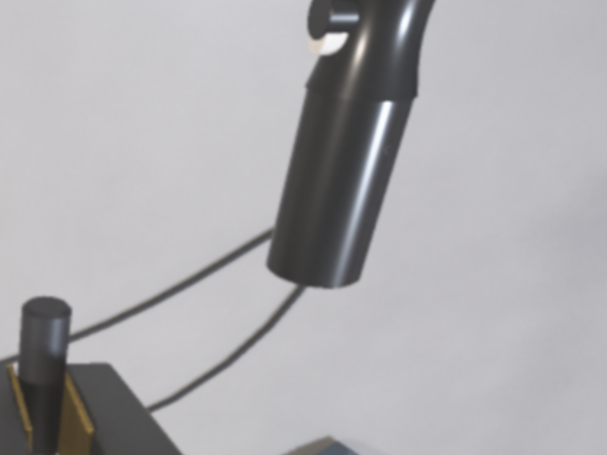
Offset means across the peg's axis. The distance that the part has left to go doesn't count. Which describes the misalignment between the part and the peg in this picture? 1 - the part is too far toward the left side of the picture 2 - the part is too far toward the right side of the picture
2
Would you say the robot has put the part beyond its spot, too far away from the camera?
Yes
